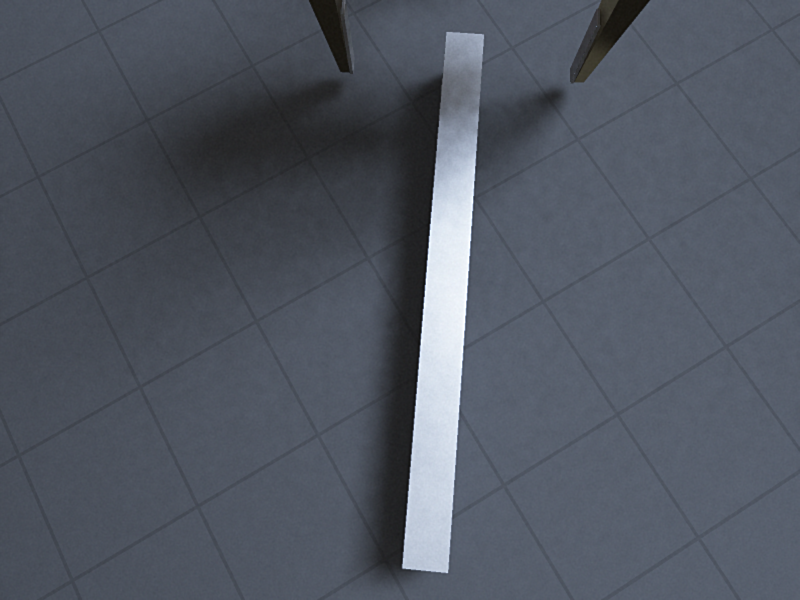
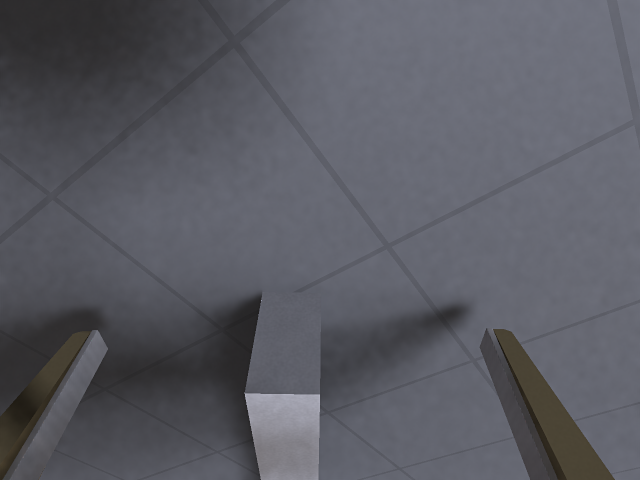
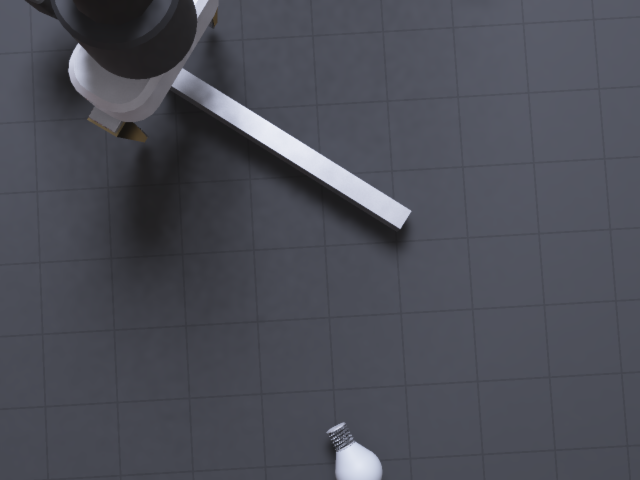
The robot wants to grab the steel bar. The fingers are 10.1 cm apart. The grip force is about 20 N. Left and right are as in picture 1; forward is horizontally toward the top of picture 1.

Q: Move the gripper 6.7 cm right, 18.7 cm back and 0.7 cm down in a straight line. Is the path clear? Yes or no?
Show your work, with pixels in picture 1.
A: Path of the gripper's tip: (461, 71) to (633, 486)
Height above the table: 1.1 cm to 0.5 cm
After 10.0 cm, a finger hits the steel bar at (428, 253).
Answer: No
